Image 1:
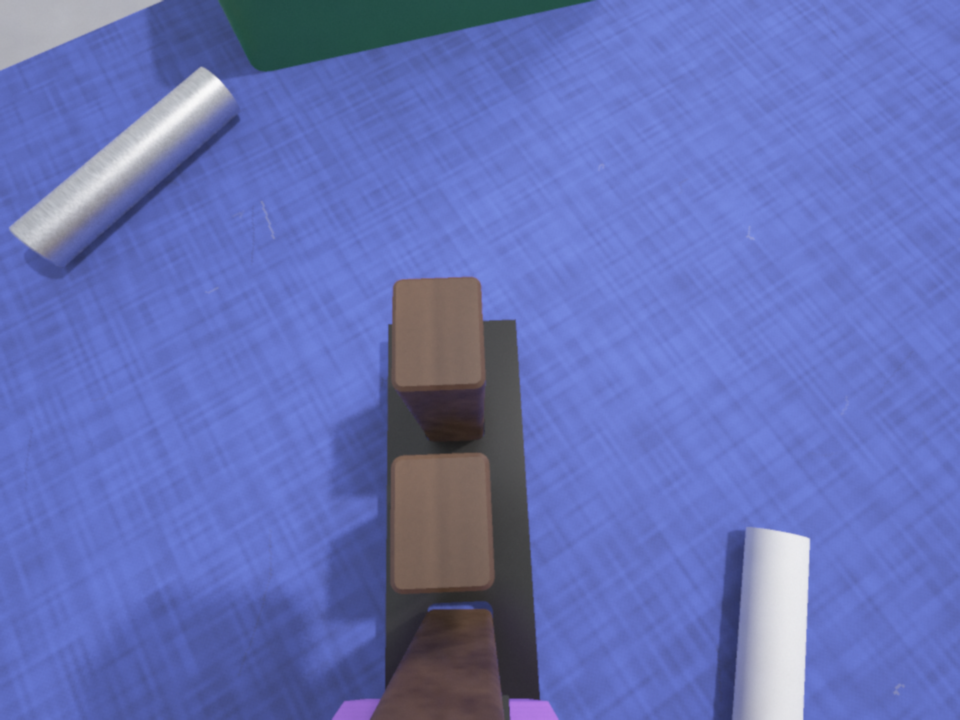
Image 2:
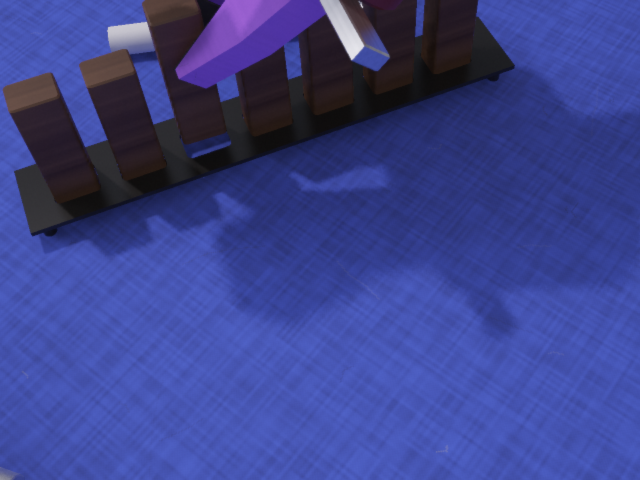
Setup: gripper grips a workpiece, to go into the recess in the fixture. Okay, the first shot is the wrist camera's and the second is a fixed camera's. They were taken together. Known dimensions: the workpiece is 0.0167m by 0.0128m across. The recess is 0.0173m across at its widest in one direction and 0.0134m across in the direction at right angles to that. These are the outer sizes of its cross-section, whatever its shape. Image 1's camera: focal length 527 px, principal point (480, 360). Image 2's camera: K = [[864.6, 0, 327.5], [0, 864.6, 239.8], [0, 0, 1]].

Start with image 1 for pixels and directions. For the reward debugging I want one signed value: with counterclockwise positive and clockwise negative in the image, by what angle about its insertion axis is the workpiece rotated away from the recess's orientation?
-2°

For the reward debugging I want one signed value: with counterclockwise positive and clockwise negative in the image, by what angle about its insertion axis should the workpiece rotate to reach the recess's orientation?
2°

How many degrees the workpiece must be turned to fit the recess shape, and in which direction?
2° counterclockwise
